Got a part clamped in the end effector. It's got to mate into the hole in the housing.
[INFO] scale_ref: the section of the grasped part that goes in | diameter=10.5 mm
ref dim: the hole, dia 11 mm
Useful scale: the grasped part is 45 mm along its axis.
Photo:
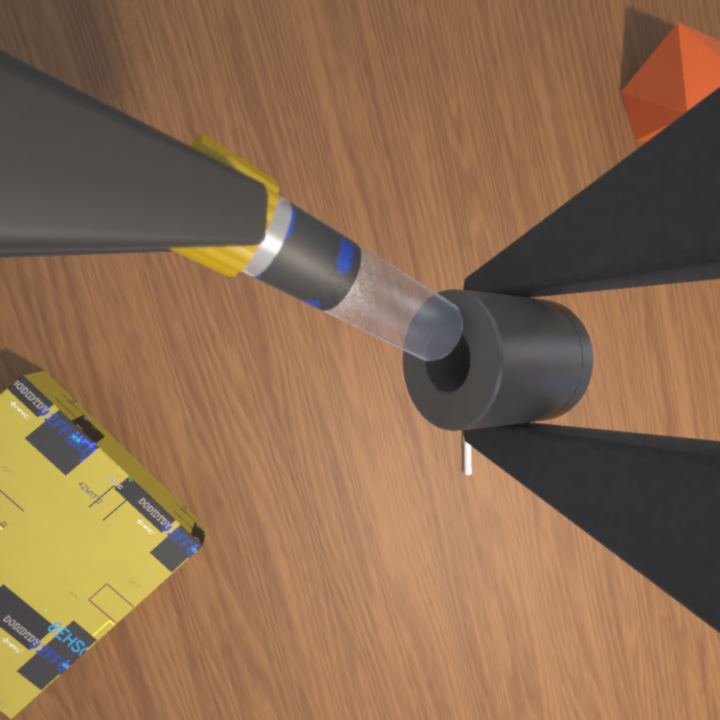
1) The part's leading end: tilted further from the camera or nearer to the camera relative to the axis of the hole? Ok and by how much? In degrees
further, 3°
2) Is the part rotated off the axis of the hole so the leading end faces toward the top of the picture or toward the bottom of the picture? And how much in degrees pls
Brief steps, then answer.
Leading end at [440, 333]
30 mm back along its center line: [289, 250]
If it were straight, that would be at [271, 326]
The difference has a component of 76.3 px toward the top of the picture
At about 7.62 px/mm, that's 76.3 / 7.62 = 10.0 mm
Its back end leans asin(10.0 / 30) = 19° that way, so its leading end points toward the bottom of the picture
Answer: down, 19°
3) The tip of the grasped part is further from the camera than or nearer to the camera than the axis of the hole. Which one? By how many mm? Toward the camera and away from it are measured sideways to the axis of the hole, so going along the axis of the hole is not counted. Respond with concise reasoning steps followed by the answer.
Leading end at [440, 333], hole at [444, 360]
Gap along the axis ≈ 1.7 mm
Pushed straight in, it lands at [448, 333]
Its miss has a component of 2.4 px nearer to the camera
Scale that way ≈ 4.11 px/mm
Offset = 2.4 / 4.11 = 0.6 mm
Answer: nearer, 0.6 mm
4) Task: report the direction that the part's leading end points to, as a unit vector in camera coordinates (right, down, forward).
[0.76, 0.33, 0.56]
